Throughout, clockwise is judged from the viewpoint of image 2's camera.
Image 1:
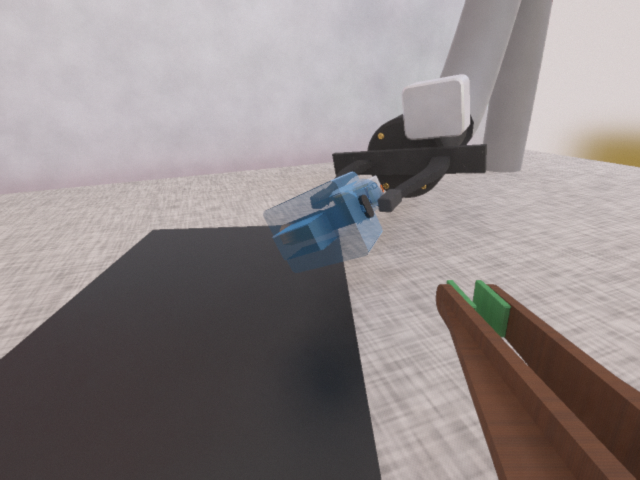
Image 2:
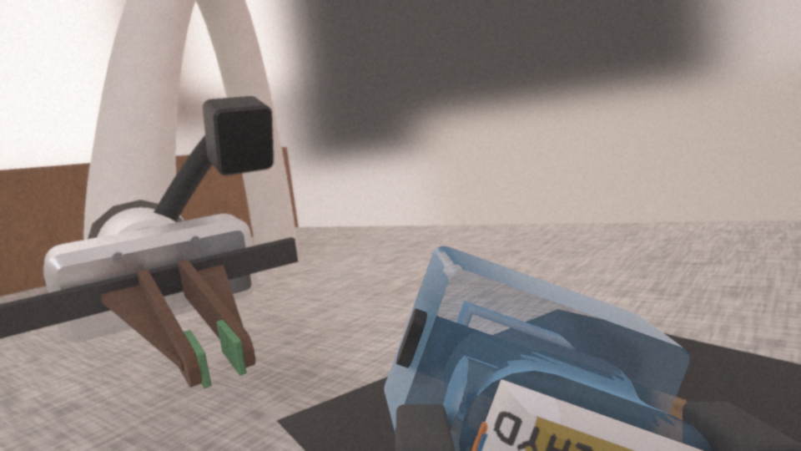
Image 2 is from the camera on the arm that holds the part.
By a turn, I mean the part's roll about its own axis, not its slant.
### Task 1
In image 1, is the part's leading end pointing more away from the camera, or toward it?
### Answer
Toward

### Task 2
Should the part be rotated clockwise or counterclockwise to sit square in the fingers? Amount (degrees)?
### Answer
20 degrees counterclockwise
